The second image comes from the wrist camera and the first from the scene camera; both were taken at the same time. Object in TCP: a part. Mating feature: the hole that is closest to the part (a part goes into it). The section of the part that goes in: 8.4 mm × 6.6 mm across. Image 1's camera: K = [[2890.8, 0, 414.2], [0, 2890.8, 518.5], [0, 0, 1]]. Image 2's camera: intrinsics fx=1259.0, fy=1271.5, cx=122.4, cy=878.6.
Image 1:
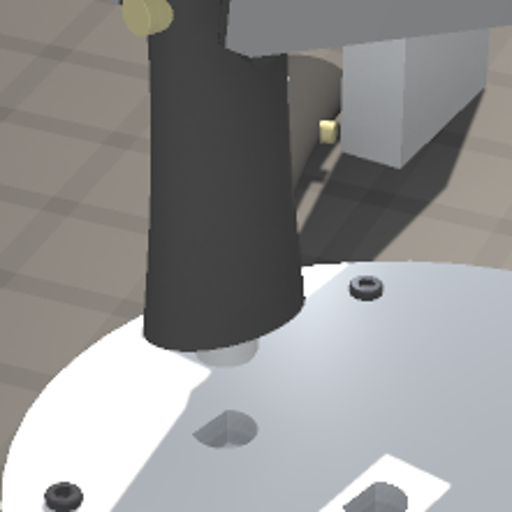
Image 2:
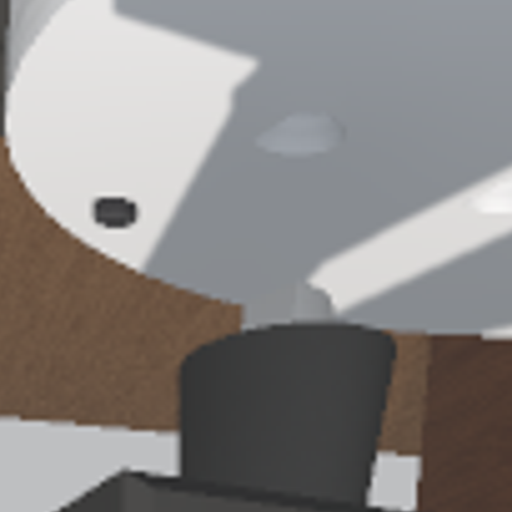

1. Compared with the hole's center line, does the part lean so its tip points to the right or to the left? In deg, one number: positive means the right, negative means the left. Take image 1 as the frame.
1.1
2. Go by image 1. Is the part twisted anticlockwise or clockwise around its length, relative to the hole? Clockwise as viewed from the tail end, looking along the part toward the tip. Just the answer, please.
Clockwise
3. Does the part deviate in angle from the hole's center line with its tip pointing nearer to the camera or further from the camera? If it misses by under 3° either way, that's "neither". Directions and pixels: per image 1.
Nearer
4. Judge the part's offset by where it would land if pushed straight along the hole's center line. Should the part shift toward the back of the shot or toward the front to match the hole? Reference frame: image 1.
Toward the back
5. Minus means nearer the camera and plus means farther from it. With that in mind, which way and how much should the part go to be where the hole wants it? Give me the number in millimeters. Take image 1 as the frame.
+1.7 mm
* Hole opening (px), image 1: [224, 429]
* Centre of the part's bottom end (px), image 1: [225, 353]
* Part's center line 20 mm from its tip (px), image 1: [222, 210]
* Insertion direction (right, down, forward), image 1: [-0.04, 0.79, 0.61]
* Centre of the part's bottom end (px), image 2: [289, 298]
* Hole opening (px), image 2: [297, 133]
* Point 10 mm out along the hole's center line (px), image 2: [288, 256]
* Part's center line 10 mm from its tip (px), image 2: [278, 412]
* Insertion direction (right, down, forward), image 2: [0.06, -0.99, -0.15]
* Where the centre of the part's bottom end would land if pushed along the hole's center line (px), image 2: [300, 142]
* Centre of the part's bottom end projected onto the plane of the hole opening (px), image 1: [225, 436]
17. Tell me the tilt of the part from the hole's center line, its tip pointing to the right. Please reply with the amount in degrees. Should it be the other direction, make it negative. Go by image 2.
1.7
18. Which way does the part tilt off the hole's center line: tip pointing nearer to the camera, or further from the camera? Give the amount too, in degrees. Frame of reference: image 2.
5.2° further
